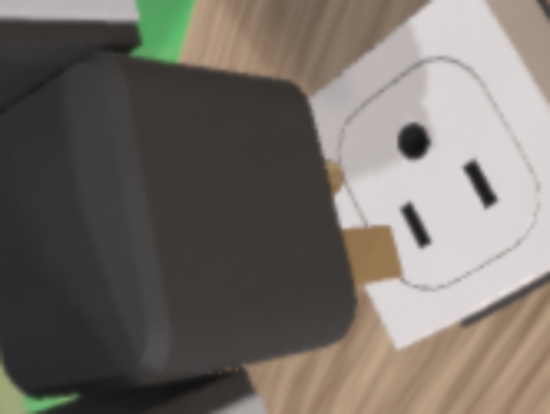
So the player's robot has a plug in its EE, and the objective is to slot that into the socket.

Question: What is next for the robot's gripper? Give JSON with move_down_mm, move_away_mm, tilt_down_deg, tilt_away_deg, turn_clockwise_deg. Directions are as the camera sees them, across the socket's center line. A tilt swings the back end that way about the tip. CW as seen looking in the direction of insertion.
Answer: {"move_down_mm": -4.3, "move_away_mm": 1.6, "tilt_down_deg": 5, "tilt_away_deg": -1, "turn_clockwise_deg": -12}
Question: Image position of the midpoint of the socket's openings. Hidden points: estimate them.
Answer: [431, 175]
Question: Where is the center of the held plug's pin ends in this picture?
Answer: [341, 224]
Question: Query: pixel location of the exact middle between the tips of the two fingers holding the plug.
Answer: [113, 234]
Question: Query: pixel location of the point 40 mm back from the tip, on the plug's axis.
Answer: [59, 235]
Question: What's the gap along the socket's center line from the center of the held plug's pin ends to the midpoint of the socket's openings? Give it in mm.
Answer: 26.7 mm
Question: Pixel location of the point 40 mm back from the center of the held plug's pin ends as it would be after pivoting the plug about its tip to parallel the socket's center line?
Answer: [68, 271]
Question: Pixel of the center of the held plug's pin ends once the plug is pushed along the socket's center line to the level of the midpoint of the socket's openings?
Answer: [446, 201]
